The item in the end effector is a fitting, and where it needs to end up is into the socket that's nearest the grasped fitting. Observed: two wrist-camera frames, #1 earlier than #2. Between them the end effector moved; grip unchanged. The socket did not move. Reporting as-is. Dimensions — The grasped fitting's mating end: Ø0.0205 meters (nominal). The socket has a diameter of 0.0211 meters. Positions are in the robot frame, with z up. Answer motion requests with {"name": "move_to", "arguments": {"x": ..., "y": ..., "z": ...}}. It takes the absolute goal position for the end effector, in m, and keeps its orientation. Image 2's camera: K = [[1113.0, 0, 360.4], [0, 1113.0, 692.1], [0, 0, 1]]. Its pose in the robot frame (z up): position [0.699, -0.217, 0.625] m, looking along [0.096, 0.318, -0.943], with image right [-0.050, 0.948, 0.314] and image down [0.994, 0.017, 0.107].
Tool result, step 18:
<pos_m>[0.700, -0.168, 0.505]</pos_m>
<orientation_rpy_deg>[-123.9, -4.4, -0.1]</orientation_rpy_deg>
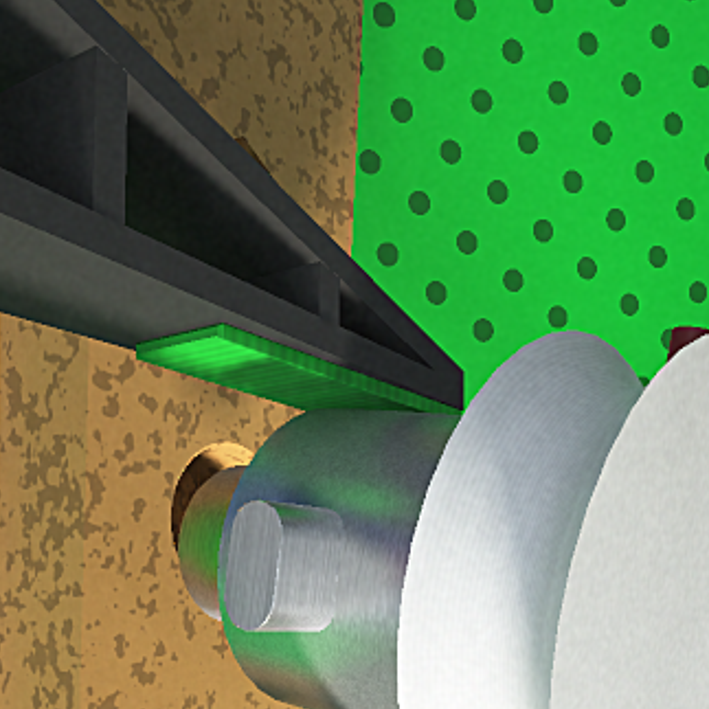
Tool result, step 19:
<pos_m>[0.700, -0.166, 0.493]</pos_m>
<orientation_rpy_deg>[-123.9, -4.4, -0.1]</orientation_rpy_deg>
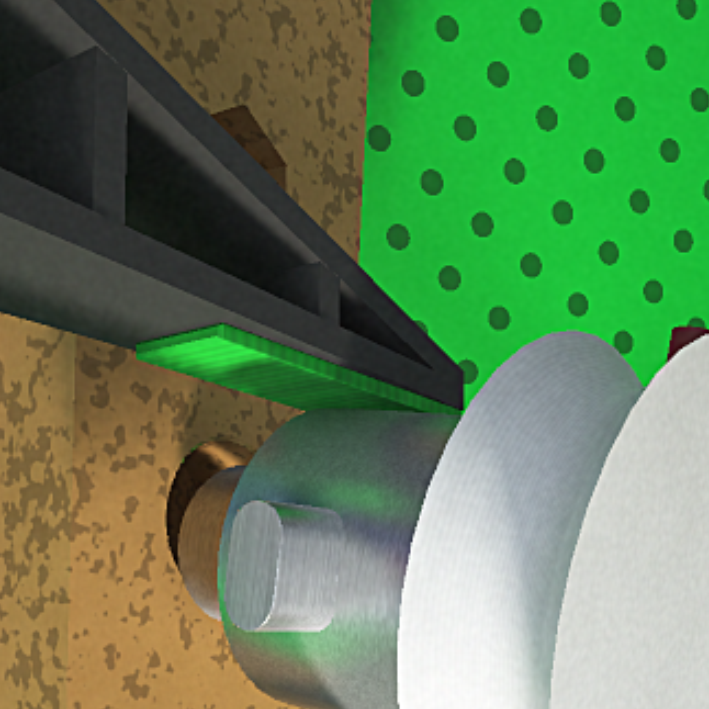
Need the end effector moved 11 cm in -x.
{"name": "move_to", "arguments": {"x": 0.590, "y": -0.166, "z": 0.493}}
